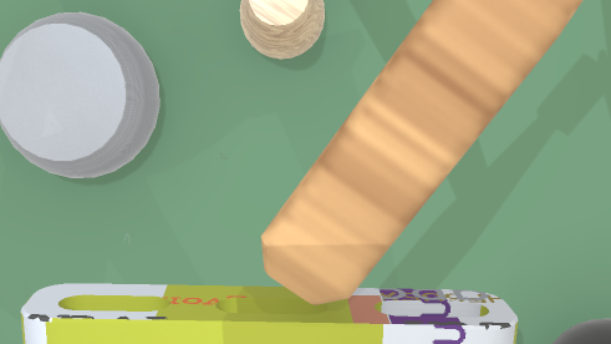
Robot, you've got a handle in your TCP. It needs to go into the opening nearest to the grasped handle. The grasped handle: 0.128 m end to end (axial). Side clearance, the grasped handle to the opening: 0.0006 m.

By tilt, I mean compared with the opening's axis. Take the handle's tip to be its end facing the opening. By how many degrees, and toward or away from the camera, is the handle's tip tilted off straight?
4 degrees, away from the camera.
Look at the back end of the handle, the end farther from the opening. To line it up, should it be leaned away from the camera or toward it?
Away
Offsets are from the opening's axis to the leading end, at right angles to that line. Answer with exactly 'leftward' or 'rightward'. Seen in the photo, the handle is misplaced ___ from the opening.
rightward
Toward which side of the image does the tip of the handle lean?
Left
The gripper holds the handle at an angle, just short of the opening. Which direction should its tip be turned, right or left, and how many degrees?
Right, 34 degrees
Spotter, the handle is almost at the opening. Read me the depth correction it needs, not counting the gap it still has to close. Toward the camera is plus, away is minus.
-2 mm
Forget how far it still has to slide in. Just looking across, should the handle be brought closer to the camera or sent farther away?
farther away
